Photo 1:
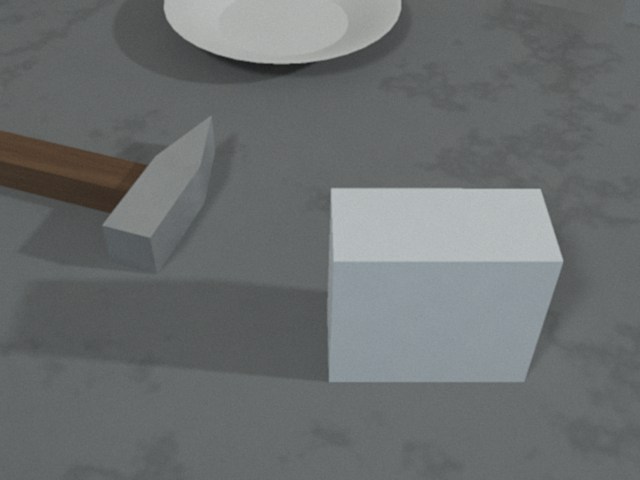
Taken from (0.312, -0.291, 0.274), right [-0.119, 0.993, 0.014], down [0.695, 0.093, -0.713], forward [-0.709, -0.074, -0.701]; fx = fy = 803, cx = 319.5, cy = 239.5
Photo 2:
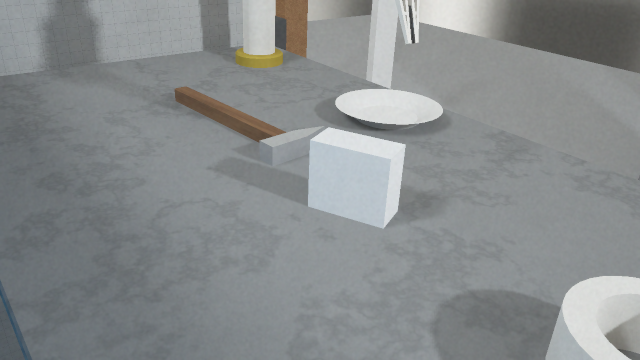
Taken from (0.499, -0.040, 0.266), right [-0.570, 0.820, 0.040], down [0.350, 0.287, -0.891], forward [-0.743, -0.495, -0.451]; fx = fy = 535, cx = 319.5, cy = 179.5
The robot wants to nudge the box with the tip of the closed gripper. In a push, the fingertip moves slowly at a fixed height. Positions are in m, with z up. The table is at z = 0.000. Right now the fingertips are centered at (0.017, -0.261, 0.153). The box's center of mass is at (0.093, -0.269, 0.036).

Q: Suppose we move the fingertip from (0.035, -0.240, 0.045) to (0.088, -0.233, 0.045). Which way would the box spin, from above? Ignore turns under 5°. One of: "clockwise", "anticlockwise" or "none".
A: clockwise
